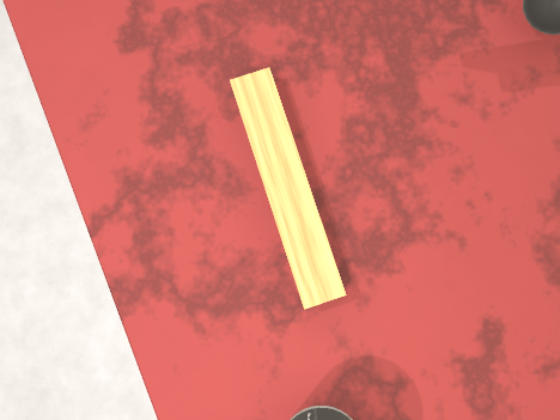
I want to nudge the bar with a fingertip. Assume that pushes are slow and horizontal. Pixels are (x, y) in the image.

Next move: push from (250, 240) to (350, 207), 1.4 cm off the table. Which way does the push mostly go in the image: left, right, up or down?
right

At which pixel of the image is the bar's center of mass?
(286, 186)

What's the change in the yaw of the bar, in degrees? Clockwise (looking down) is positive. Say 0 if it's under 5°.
-36
